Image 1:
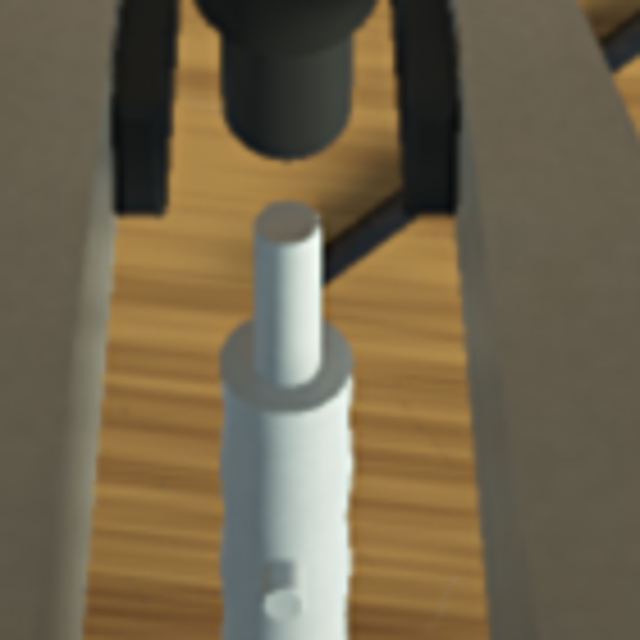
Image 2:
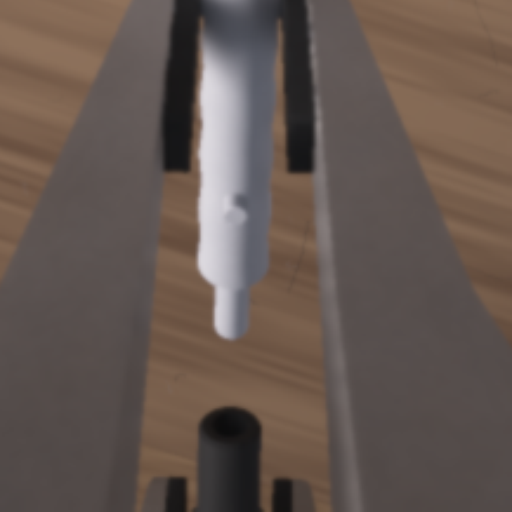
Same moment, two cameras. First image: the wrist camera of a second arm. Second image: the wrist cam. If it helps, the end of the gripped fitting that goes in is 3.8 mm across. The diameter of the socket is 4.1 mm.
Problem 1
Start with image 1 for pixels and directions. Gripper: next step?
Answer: Swing the gripped fitting's back end 19° away from the viewer, pivoting on its tip. Then push it straight in.
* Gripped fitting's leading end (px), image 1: x=287, y=222
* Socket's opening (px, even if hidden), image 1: x=286, y=104
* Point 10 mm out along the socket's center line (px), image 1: x=287, y=208
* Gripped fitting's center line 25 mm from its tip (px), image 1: x=284, y=574
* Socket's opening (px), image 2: x=229, y=424
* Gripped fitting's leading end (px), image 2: x=231, y=324
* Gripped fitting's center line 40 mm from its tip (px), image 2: x=240, y=25
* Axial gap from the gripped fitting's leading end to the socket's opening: 11.3 mm
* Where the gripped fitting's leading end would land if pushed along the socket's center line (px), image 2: x=229, y=425
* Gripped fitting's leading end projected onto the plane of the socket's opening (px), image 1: x=286, y=105
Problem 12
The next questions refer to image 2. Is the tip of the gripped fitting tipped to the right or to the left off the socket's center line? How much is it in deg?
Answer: 0°
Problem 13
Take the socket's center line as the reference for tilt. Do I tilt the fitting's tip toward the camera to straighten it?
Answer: Yes.
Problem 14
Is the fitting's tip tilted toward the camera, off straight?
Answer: No.
